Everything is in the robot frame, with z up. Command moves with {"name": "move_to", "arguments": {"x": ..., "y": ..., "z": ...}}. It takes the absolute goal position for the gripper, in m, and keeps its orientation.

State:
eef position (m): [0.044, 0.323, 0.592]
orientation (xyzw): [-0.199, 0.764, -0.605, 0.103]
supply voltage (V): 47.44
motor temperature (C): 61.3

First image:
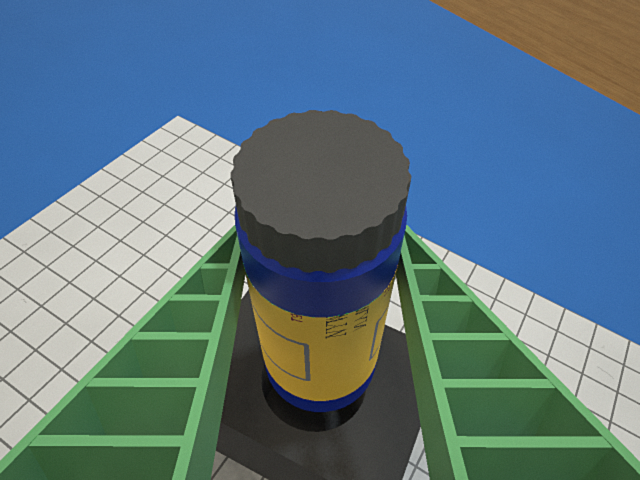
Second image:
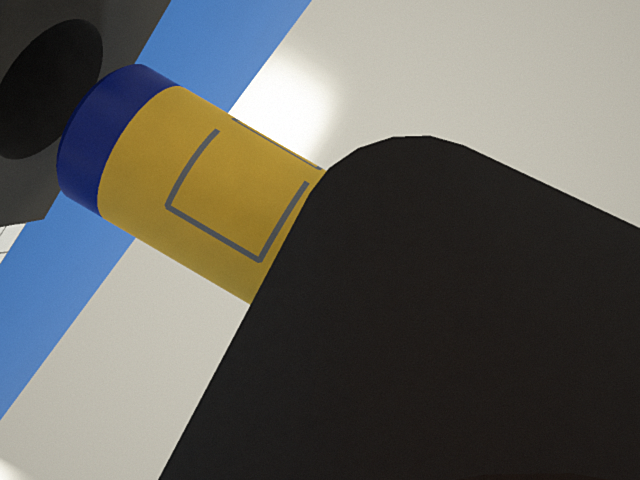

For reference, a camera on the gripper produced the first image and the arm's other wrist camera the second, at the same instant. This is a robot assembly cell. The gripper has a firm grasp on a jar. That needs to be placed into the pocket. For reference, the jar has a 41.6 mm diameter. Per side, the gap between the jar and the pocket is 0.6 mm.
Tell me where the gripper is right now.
[0.044, 0.323, 0.592]
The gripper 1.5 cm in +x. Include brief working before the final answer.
Now at [0.044, 0.323, 0.592]
Move by [0.015, 0.000, 0.000]
x: 0.044 + 0.015 = 0.059
y: 0.323 + 0.000 = 0.323
z: 0.592 + 0.000 = 0.592
=> {"name": "move_to", "arguments": {"x": 0.059, "y": 0.323, "z": 0.592}}
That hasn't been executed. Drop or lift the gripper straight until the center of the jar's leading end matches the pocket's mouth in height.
{"name": "move_to", "arguments": {"x": 0.044, "y": 0.323, "z": 0.575}}
